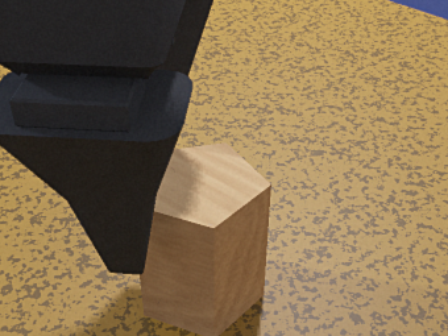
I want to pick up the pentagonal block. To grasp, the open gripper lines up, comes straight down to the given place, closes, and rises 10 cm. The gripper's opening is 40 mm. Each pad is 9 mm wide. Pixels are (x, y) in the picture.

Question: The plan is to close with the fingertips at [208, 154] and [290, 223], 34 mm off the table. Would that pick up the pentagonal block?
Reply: Yes.
